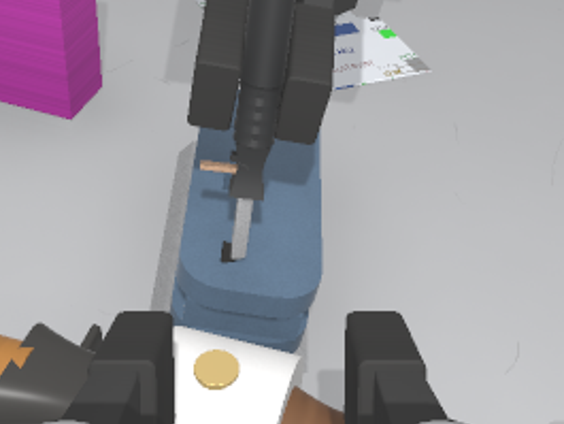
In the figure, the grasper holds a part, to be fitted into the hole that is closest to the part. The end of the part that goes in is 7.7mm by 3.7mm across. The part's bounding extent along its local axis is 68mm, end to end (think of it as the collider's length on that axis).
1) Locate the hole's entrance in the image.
[229, 252]
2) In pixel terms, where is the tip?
[238, 252]
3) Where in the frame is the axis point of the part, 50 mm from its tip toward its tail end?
[264, 60]
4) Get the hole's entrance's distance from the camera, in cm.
22.8 cm
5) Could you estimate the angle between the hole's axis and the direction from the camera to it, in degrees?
47 degrees
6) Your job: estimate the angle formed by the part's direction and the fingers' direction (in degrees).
60 degrees
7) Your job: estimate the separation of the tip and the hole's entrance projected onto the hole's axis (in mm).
1.4 mm
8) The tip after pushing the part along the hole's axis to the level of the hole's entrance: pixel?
[237, 256]
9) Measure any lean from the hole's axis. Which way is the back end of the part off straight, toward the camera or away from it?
Away from the camera, by 17°.
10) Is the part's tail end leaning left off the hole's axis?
Yes
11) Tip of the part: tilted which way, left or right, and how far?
4° to the right
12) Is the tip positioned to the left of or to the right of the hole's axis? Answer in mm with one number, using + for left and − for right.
-2.1
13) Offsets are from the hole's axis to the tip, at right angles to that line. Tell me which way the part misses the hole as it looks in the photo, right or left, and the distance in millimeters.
Right, 2.1 millimeters
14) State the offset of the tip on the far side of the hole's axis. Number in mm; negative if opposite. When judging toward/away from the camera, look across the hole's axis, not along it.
-0.8
